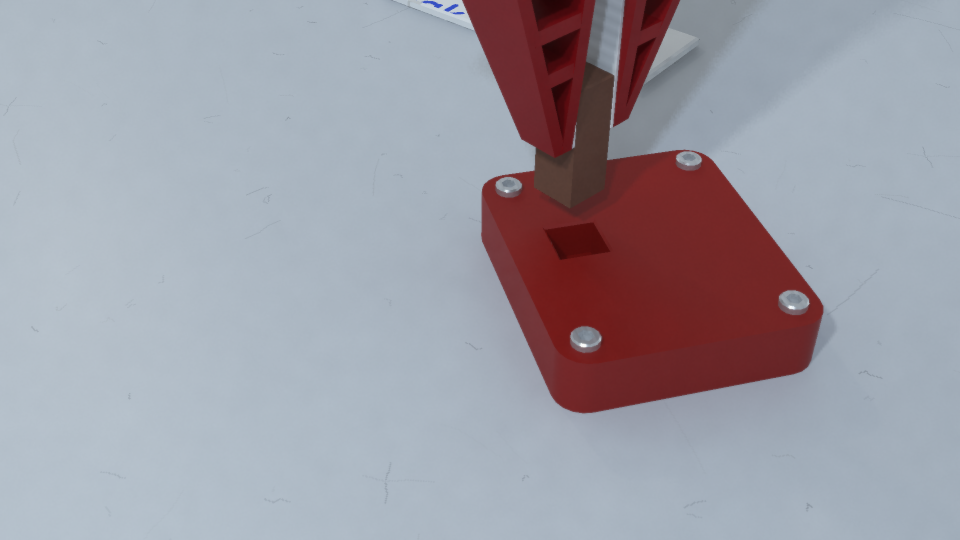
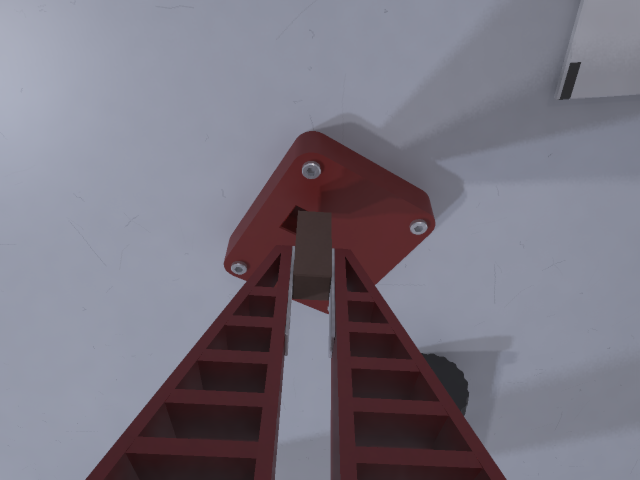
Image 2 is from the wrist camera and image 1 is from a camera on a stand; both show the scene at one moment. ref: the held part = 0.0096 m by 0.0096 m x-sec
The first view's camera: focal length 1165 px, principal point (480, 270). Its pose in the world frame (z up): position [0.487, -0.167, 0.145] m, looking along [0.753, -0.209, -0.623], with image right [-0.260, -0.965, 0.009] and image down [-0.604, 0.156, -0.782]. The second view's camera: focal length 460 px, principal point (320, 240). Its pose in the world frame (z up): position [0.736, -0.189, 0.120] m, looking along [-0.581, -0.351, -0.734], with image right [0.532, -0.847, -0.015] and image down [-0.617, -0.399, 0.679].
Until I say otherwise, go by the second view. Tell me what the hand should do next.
Roll the held part 28.2° clockwise, as seen from its back end. Shift the held part 3.6 mm left and 6.0 mm to the far side. Then push it straight in.

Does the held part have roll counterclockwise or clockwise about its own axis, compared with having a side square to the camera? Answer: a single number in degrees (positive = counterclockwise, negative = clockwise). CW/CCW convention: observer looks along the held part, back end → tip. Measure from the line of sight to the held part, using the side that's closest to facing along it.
-1.7
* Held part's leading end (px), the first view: (568, 189)
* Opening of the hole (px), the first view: (577, 238)
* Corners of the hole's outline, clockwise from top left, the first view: (545, 227), (593, 220), (610, 250), (561, 258)
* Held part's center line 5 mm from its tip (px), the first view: (570, 167)
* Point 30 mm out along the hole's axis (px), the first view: (588, 101)
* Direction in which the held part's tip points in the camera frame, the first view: [-0.01, 0.78, 0.62]
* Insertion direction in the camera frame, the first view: [-0.01, 0.78, 0.62]
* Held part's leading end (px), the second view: (313, 223)
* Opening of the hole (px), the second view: (302, 223)
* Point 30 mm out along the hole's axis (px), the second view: (297, 297)
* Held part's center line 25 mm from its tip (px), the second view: (311, 288)
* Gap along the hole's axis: 6.7 mm
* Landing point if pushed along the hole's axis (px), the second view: (314, 209)
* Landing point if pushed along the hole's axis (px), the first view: (567, 217)
